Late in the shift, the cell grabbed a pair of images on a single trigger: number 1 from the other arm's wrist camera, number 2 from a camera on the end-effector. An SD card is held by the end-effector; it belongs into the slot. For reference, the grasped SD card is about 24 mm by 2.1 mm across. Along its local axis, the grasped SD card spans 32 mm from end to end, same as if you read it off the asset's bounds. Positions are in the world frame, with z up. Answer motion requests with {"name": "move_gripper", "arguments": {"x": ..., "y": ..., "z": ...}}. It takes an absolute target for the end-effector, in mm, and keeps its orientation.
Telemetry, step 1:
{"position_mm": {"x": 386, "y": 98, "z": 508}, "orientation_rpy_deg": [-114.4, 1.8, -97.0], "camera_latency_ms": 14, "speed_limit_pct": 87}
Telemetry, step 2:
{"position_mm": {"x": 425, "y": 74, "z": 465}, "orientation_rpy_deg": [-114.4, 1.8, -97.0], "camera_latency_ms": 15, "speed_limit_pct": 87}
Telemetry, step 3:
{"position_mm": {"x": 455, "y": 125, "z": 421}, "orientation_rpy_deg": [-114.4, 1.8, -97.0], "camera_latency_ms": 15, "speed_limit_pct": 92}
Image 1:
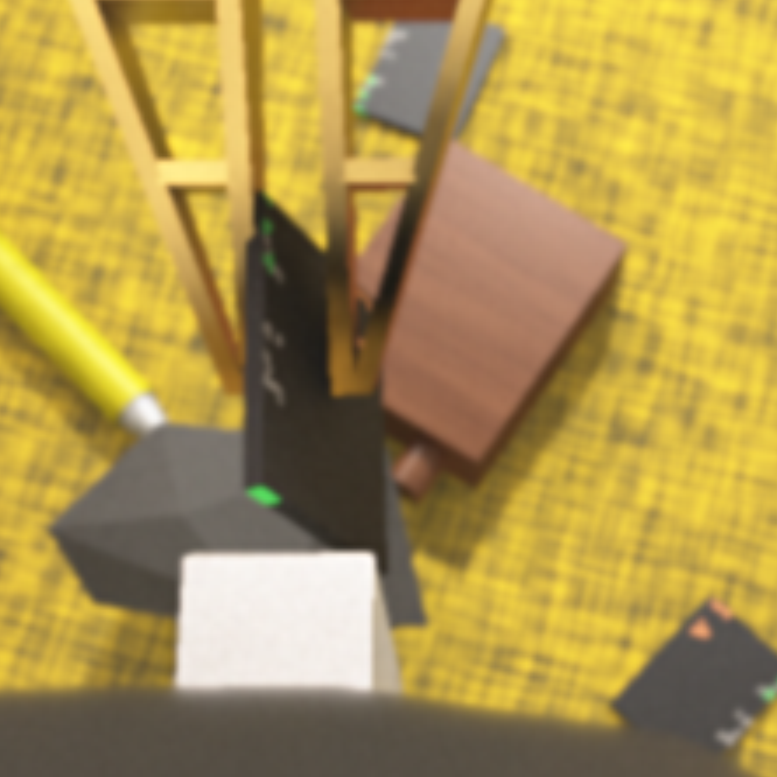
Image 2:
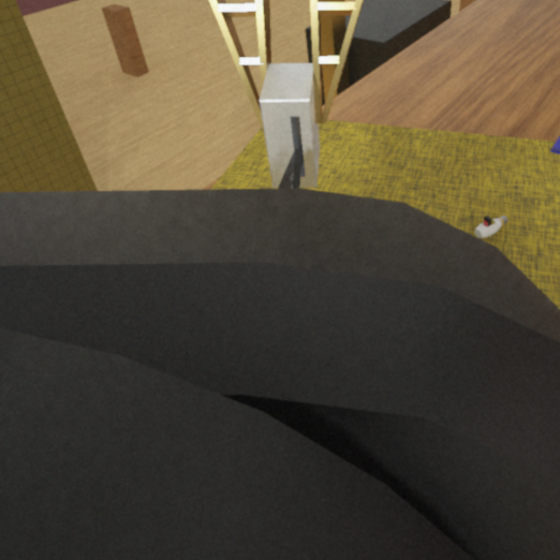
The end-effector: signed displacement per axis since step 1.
{"x": 69, "y": 27, "z": -87}

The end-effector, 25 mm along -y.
{"name": "move_gripper", "arguments": {"x": 455, "y": 100, "z": 421}}
